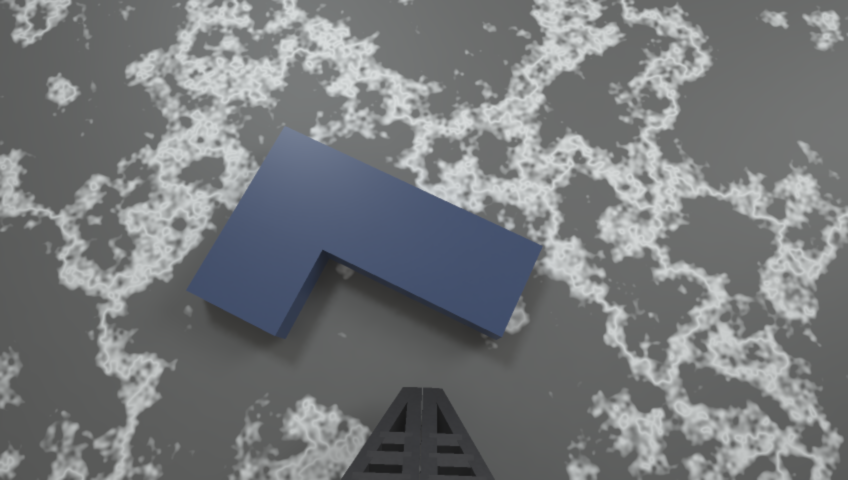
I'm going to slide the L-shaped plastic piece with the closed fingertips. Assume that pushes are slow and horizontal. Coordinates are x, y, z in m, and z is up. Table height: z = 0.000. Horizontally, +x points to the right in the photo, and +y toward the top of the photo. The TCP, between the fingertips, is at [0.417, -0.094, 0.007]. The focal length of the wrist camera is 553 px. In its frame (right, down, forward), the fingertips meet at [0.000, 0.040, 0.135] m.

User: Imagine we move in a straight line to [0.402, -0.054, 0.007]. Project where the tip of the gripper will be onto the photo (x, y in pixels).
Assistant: [363, 245]

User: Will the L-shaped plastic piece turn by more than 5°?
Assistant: Yes
